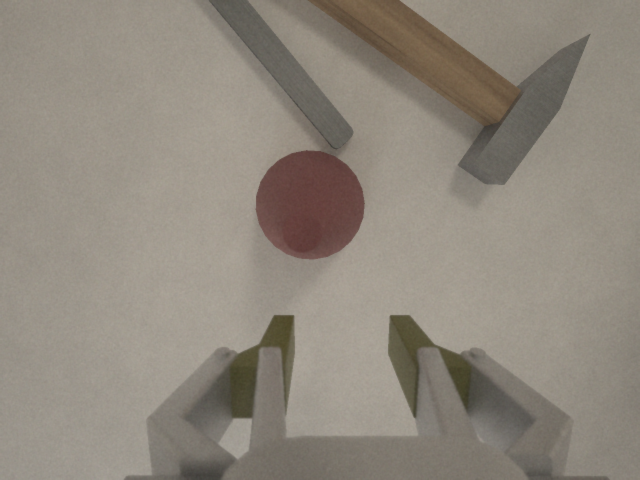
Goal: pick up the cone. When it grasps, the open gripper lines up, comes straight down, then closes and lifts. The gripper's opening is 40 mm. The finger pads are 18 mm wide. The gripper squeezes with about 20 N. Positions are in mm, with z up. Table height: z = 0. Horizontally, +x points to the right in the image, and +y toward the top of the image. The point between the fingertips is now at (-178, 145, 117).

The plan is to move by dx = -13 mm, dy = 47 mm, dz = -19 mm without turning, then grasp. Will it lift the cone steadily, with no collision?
Yes
